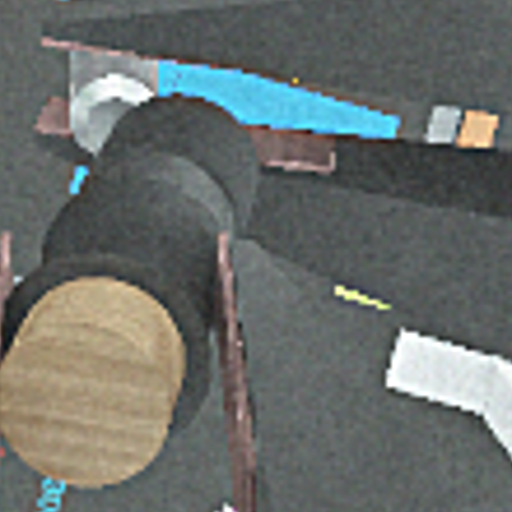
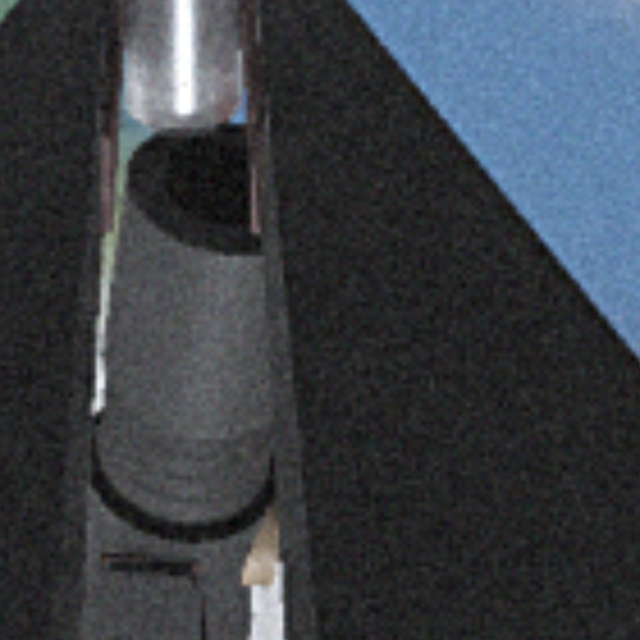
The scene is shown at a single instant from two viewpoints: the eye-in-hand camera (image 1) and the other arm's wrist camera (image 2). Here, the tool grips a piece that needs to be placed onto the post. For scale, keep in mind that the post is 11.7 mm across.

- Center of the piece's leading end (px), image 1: (180, 167)
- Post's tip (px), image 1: (114, 124)
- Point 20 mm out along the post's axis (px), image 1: (115, 198)
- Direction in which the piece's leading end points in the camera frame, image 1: [0.19, -0.22, 0.96]
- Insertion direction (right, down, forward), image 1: [0.02, -0.36, 0.93]
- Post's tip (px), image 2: (183, 120)
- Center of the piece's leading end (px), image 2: (227, 182)
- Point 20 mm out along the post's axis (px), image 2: (184, 298)
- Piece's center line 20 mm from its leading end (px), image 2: (201, 342)
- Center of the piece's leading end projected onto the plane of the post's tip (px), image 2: (227, 160)
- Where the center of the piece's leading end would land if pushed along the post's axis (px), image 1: (179, 159)
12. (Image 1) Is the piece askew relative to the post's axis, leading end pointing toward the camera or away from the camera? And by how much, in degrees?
8.7° away
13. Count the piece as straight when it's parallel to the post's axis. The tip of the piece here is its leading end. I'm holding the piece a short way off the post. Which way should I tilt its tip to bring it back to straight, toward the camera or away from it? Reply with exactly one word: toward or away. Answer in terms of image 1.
toward
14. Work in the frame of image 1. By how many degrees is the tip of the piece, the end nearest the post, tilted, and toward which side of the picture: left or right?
9.2° to the right
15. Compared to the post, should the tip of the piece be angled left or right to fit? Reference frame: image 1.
Left.
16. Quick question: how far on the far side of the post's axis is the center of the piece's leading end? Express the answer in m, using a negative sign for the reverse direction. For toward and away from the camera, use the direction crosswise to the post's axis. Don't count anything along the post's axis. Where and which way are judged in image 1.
0.0052
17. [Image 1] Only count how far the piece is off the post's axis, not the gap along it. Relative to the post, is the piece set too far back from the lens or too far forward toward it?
Too far back from the lens, 5.2 mm.
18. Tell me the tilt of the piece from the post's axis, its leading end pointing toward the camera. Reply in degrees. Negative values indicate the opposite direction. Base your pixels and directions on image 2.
10.2
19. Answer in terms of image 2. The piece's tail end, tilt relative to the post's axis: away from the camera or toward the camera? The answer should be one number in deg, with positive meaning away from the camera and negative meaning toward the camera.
10.2
